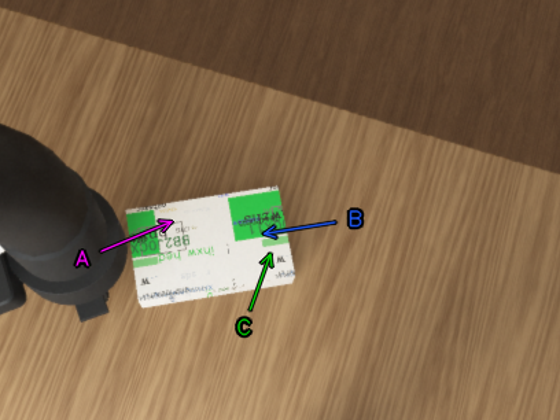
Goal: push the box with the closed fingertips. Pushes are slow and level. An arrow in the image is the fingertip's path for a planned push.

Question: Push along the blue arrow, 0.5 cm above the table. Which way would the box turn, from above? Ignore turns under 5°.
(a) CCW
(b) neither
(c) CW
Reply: b
